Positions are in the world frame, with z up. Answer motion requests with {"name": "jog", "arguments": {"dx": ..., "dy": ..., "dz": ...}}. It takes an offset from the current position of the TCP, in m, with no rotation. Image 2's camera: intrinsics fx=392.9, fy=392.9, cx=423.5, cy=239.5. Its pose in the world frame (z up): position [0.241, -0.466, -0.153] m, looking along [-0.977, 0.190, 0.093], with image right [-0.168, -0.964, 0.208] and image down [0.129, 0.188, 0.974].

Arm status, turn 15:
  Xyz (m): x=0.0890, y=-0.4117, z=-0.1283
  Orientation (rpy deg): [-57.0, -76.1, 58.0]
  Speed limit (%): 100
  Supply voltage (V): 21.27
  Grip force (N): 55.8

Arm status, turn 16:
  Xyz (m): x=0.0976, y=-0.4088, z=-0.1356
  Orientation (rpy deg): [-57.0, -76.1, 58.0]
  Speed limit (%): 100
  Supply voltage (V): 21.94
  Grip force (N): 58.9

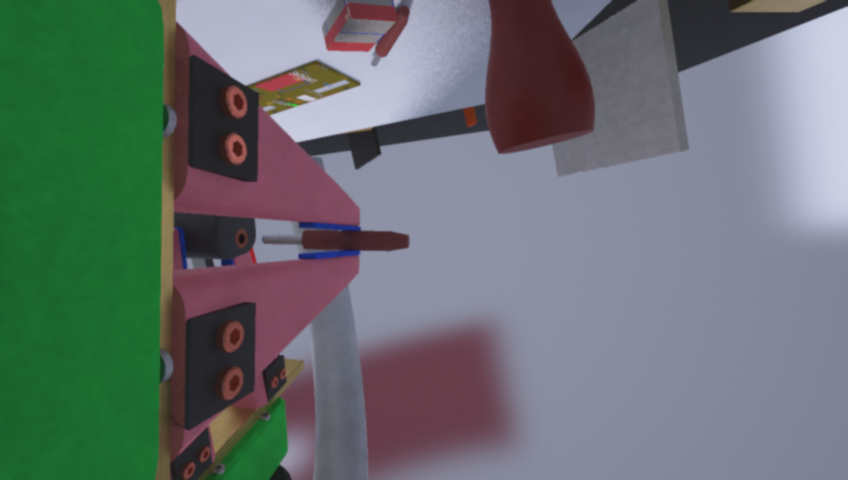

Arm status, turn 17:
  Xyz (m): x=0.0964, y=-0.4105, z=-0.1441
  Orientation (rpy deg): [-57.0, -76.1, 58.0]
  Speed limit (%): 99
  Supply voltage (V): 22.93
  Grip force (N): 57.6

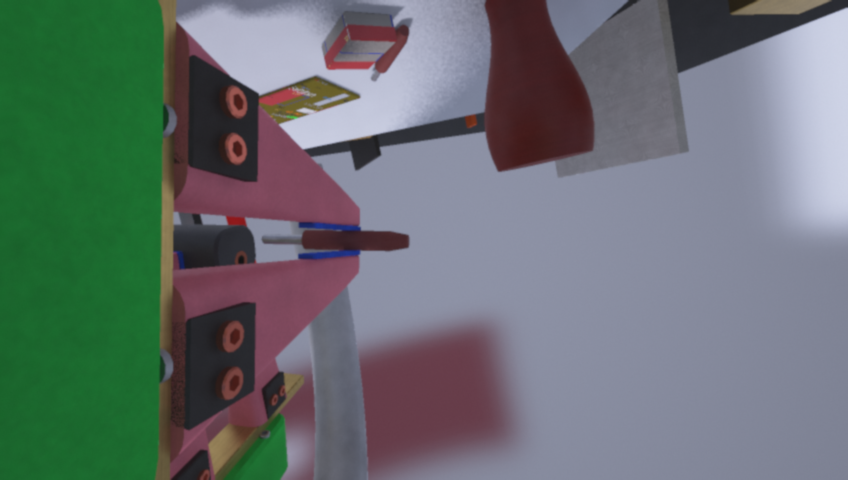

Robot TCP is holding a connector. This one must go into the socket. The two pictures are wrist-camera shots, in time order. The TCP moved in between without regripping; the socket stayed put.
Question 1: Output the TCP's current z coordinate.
-0.1441 m
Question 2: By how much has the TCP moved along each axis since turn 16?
x=-0.0012, y=-0.0017, z=-0.0085
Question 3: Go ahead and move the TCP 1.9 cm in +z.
{"name": "jog", "arguments": {"dx": 0.0000, "dy": 0.0000, "dz": 0.0190}}
